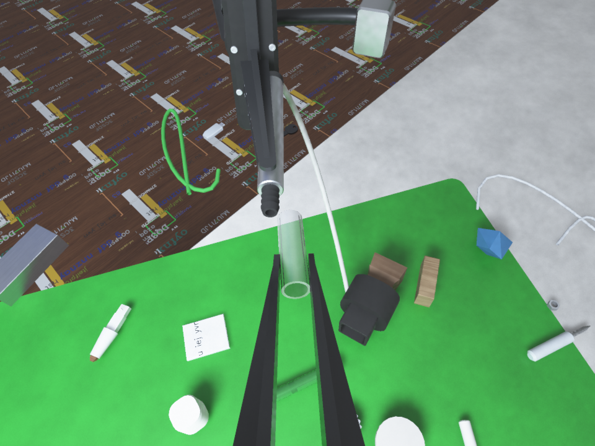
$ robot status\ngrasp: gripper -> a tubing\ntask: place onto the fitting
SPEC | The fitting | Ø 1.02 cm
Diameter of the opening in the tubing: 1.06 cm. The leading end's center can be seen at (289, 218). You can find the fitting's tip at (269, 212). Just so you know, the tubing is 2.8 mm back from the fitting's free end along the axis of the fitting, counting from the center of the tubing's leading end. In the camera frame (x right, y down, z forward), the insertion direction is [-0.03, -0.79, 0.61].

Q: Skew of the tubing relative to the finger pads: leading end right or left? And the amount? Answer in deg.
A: Left, 3 degrees
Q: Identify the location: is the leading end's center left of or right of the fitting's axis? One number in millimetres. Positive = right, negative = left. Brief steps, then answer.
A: Leading end at (289, 218), fitting at (269, 212)
Gap along the axis ≈ 2.8 mm
Pushed straight on, it lands at (289, 214)
Its miss has a component of 19.6 px right
Scale that way ≈ 1.9 px/mm
Offset = 19.6 / 1.9 = 10.3 mm
So: 10.3
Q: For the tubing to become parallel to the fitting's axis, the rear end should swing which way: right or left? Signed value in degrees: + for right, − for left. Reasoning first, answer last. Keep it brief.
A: Leading end at (289, 218)
30 mm back along its center line: (293, 262)
If it were straight, that would be at (290, 267)
The difference has a component of 2.9 px right
At about 2.1 px/mm, that's 2.9 / 2.1 = 1.4 mm
Its rear end leans asin(1.4 / 30) = 3° that way, so its leading end points left
So: -3
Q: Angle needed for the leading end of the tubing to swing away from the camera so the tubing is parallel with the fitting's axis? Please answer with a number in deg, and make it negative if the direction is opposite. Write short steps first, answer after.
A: If it were straight, the tubing would be seen about 52° from end-on
It's seen about 44° from end-on
Its rear end leans 52 - 44 = 8° towards the camera, so its leading end points away from the camera
So: -8
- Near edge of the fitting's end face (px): (269, 208)
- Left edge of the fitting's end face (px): (262, 212)
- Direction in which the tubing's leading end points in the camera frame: [-0.08, -0.70, 0.71]
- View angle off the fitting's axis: 51 degrees
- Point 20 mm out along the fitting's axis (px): (269, 244)
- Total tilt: 8 degrees
